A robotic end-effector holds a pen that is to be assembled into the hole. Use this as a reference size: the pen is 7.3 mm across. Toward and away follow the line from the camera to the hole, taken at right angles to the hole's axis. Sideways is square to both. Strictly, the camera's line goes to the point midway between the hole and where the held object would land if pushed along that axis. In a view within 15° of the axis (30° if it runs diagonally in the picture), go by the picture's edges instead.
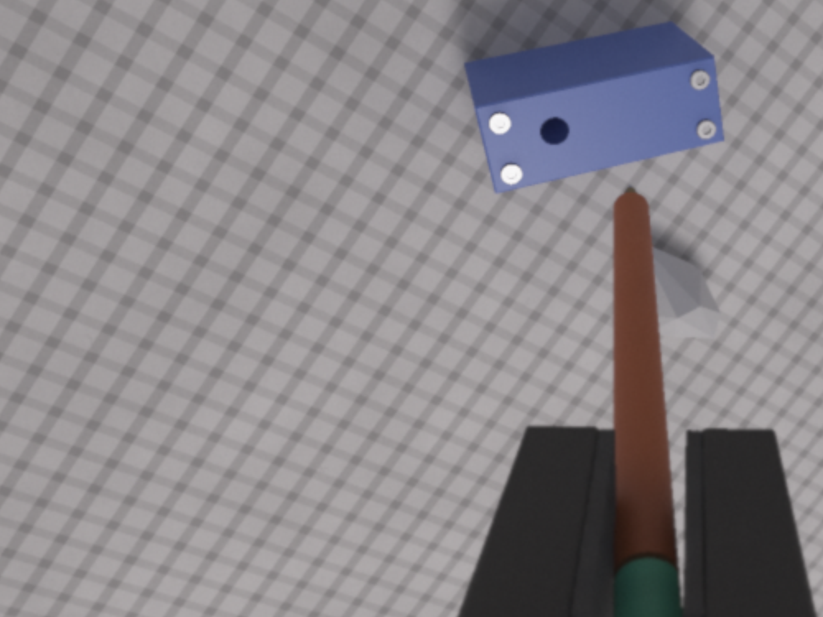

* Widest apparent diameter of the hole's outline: 30 px
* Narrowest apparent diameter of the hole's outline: 28 px
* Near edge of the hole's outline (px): (547, 118)
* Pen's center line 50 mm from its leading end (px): (635, 310)
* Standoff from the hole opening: 0.0614 m
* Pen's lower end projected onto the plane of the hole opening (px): (580, 103)
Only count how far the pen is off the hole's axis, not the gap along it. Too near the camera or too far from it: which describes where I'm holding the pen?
Too near the camera.
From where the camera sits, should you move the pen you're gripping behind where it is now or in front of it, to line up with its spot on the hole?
Behind
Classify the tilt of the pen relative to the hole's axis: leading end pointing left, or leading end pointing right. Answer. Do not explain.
Right
